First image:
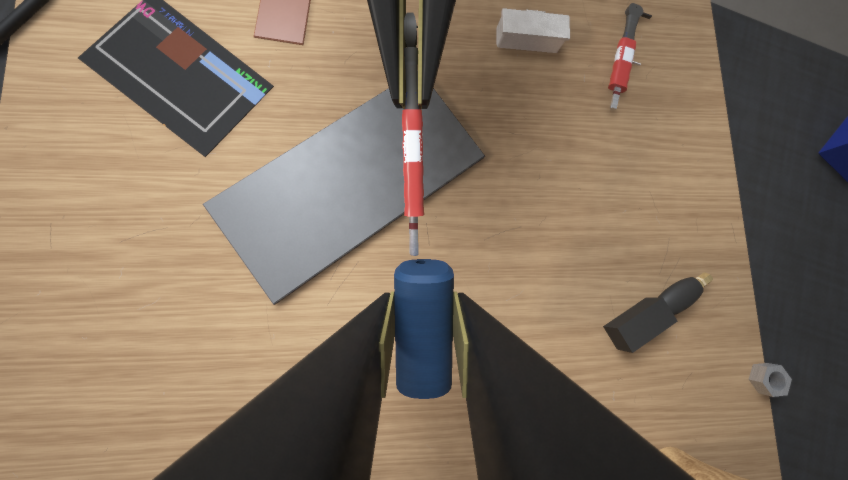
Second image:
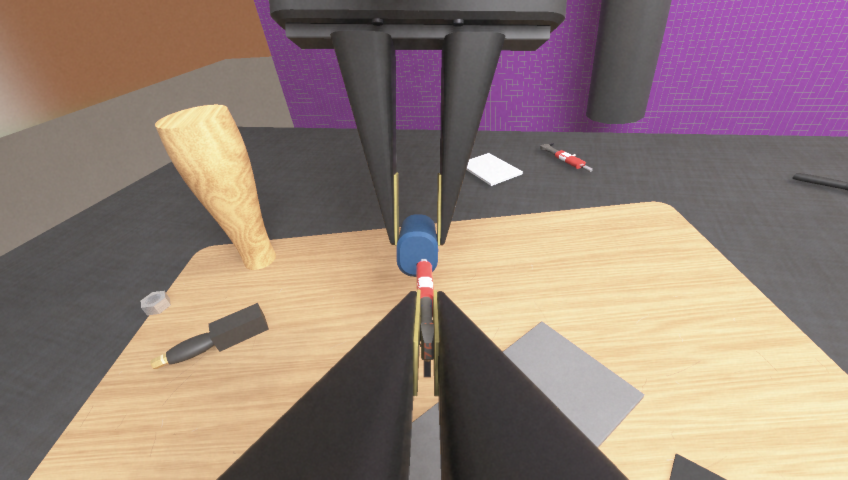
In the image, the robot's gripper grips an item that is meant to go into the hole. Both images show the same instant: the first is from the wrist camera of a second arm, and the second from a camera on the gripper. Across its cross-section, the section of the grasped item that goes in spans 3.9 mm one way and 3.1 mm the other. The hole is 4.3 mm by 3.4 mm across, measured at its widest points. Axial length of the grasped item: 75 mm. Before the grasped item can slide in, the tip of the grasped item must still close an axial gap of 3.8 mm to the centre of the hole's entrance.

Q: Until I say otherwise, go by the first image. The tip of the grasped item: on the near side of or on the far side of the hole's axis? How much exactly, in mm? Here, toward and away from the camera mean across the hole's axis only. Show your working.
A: The first image: tip at (415, 254), hole at (421, 262)
The second image: tip at (423, 262), hole at (418, 267)
Let g be the gap along the axis, d the offset away from the first image's camera, and s the offset to the right in the first image
s ≈ -2.2 mm
In the first image it looks 2.6 mm out along the axis: 0.96 g + 0.28 d = 2.6
In the second image it looks -2.3 mm out along the axis: 0.33 g + 0.94 d + 0.04 s = -2.3
Solving: g = 3.8 mm, d = -3.7 mm
=> Near side, 3.7 mm
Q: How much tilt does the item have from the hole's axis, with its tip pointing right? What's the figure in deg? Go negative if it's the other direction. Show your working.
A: Tip at (415, 254)
50 mm back along its center line: (412, 103)
If it were straight, that would be at (414, 102)
The difference has a component of 2.4 px left
At about 3.14 px/mm, that's 2.4 / 3.14 = 0.8 mm
Its rear end leans asin(0.8 / 50) = 1° that way, so its tip points right
=> 1
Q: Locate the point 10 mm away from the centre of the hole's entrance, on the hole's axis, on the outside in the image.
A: (421, 234)
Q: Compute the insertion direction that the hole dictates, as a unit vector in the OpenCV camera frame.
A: [0.00, 0.97, 0.23]
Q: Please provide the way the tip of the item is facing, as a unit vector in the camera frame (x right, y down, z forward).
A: [0.02, 0.98, 0.22]
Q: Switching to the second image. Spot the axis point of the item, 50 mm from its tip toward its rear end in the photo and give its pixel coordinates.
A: (425, 310)
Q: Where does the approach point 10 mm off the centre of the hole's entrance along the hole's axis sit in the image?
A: (418, 274)
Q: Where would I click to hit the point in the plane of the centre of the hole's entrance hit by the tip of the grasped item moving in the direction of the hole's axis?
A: (423, 259)
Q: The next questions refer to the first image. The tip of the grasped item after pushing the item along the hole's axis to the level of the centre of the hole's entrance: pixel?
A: (415, 265)
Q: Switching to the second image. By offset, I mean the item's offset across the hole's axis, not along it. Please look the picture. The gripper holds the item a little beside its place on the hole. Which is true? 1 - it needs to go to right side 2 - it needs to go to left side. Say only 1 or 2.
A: 2
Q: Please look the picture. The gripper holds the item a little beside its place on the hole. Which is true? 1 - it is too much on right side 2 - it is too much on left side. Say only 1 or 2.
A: 1
